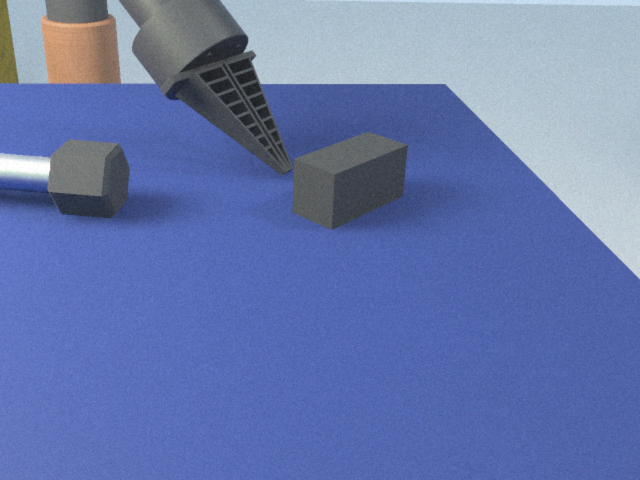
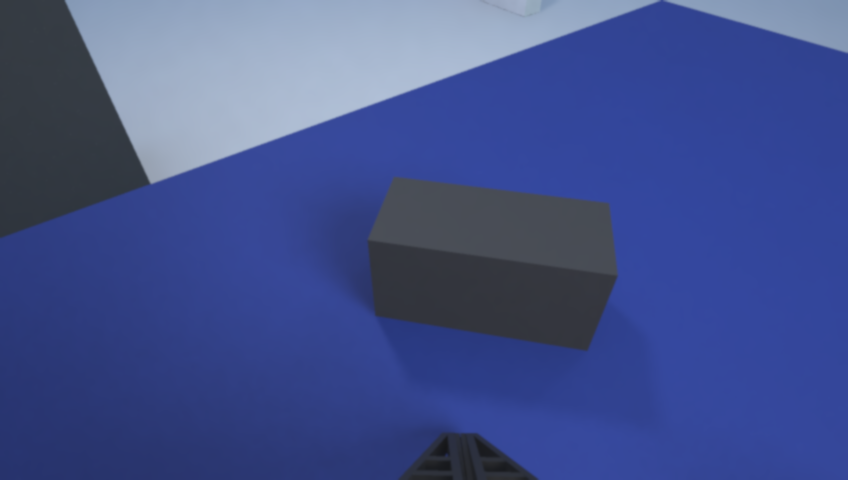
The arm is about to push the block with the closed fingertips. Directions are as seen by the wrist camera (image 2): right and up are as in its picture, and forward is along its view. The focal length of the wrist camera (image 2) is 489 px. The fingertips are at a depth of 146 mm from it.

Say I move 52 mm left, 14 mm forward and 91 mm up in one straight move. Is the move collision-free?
Yes

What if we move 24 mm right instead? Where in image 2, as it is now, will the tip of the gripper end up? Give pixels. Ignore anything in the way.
[538, 440]

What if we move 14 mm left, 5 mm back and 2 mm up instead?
[413, 439]
